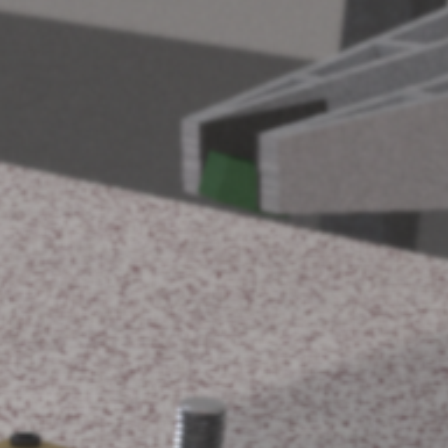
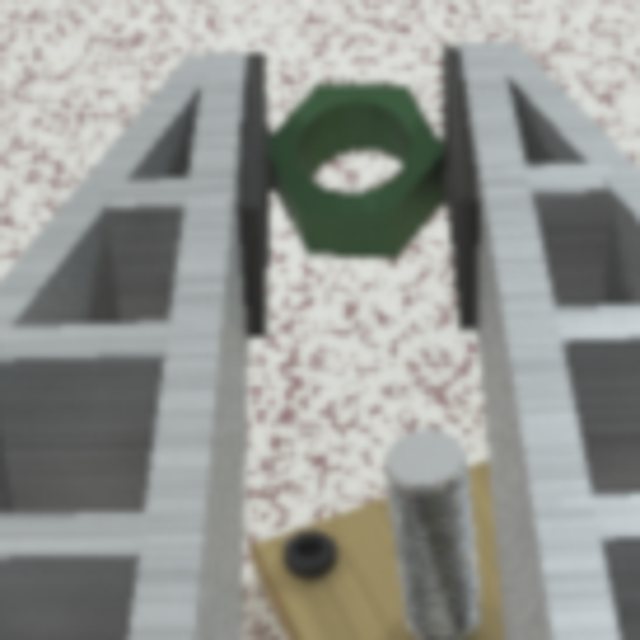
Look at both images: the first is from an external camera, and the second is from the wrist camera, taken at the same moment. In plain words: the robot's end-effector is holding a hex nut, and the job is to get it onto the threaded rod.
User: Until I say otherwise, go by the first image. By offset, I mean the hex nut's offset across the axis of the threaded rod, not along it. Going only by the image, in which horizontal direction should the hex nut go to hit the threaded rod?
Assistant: Leftward
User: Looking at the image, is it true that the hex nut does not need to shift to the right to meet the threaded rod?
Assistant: Yes
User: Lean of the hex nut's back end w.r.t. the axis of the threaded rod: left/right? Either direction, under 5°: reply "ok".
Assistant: Right
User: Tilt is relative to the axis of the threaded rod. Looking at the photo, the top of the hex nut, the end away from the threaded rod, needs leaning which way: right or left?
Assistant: left
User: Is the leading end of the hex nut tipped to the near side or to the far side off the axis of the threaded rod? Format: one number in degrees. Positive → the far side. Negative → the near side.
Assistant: -9
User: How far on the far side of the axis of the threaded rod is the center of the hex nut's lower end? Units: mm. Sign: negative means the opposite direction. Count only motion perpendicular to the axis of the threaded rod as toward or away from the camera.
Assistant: -1
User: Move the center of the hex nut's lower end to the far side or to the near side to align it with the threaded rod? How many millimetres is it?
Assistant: Far side, 1 mm
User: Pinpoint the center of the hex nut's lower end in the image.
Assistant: [242, 205]
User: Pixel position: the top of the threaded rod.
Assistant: [203, 403]
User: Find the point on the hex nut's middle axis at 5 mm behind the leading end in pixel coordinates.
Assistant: [252, 174]
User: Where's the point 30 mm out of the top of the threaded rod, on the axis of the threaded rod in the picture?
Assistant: [221, 222]
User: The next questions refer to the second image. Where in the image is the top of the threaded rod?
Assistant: [424, 456]
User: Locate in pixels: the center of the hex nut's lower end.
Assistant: [361, 195]
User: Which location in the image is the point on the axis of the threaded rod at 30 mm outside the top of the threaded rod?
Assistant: [396, 209]
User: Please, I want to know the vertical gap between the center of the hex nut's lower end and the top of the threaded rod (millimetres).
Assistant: 33 mm
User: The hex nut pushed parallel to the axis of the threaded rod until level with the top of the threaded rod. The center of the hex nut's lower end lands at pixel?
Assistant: [397, 472]
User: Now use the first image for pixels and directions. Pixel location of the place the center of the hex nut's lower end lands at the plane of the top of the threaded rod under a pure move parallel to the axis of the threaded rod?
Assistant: [221, 406]
